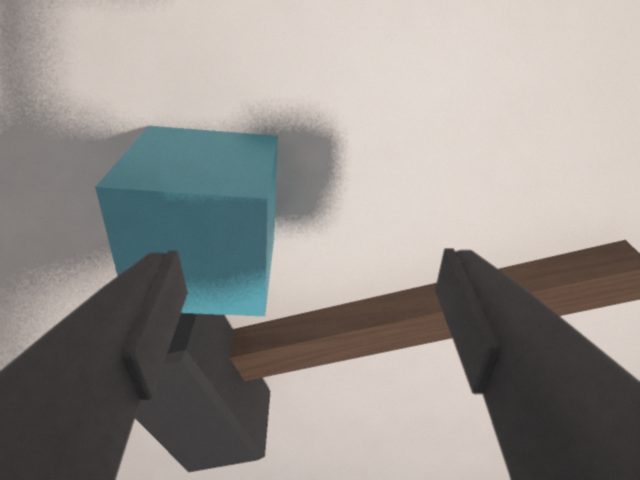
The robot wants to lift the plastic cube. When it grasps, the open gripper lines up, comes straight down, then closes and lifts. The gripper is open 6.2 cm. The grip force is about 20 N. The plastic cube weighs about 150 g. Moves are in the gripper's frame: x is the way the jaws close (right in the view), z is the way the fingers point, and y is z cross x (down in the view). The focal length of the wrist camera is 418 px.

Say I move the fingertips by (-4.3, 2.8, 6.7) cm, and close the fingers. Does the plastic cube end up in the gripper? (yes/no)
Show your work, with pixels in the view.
Open fingertips: (131, 219) and (283, 218)
Their height above the table: 2.8 cm
Way in: clear.
The fingers overlap it by 2.6 cm from their tips.
Width at the pads: 5.5 cm
Once gripped, the pads press on it about 5° from head-on.
Weight: about 150 g
Center of mass: (205, 218), 0.1 cm horizontally from the middle of where it's gripped
The pads can hold that.
Answer: yes
